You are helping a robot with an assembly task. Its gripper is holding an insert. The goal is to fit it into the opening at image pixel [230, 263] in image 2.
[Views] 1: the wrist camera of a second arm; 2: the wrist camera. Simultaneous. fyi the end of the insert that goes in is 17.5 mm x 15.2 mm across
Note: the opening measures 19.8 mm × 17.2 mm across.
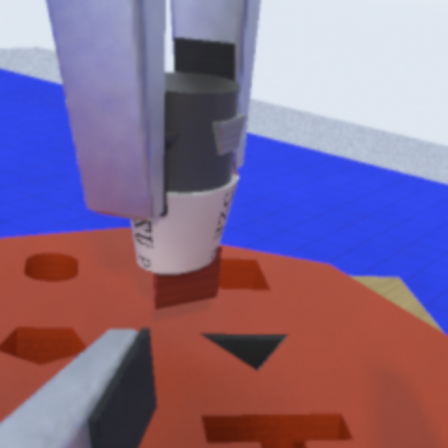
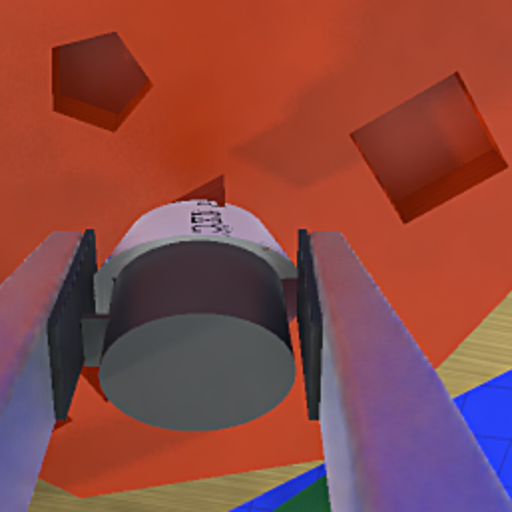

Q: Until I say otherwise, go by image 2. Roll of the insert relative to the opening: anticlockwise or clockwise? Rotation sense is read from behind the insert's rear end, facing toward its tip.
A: Clockwise

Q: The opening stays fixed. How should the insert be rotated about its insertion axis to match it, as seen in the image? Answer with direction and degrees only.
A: counterclockwise 32 degrees

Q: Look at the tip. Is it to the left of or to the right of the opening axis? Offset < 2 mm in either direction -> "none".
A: Left

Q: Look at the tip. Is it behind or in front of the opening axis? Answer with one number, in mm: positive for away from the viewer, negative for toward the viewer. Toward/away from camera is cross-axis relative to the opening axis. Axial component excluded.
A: -17.7

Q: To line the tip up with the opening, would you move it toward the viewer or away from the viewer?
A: Away

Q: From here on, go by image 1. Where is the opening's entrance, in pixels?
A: (248, 345)

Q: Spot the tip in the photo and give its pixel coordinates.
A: (175, 296)

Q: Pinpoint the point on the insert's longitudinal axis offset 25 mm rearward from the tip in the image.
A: (182, 196)

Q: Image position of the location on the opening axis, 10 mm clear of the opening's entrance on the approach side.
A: (252, 309)

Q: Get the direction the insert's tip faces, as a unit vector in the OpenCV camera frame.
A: [-0.15, 0.91, 0.38]

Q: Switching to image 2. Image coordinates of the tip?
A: (197, 214)

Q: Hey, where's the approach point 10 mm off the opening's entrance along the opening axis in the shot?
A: (231, 288)

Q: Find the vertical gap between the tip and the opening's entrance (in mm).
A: 11.3 mm

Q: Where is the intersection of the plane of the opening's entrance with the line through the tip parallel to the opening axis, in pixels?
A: (197, 189)

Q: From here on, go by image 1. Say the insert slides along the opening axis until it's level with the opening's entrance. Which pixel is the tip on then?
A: (172, 338)
